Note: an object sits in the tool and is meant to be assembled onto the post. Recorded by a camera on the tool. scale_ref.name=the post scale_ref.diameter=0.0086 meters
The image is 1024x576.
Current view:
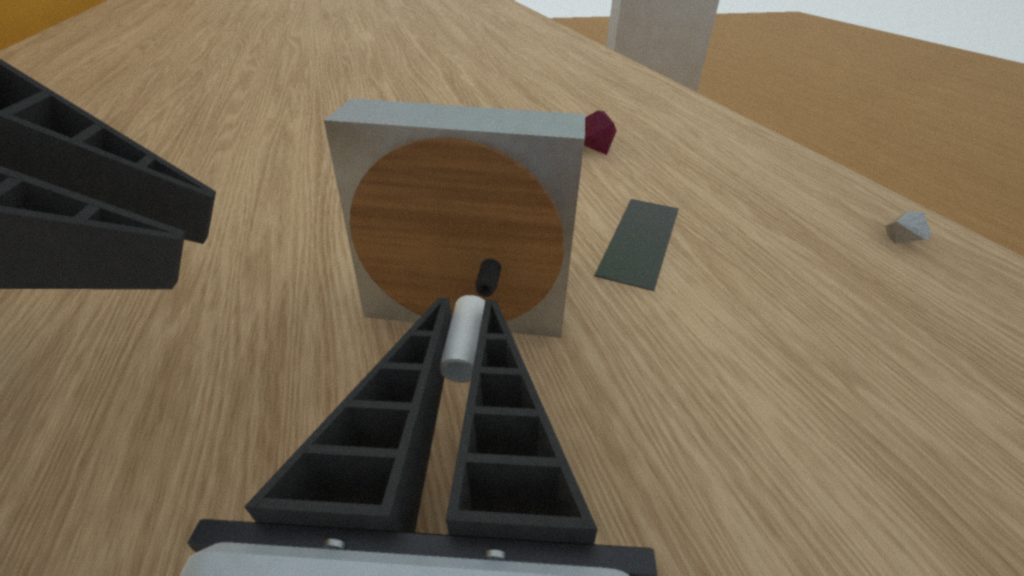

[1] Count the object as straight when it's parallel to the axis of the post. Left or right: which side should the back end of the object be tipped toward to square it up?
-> Left
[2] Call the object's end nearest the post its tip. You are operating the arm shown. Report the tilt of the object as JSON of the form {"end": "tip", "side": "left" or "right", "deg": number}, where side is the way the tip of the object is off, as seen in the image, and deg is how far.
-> {"end": "tip", "side": "left", "deg": 3}
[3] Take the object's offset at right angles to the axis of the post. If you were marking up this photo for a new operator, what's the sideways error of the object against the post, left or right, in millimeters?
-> Left, 3 mm
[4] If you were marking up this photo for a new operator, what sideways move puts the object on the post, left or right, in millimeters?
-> Right, 3 mm
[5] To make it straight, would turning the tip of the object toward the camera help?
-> No
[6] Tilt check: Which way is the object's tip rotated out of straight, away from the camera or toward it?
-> The tip is rotated 4° toward the camera.
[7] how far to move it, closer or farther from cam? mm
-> farther, 2 mm
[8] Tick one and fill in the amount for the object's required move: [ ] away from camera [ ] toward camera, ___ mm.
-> Away from camera, 2 mm
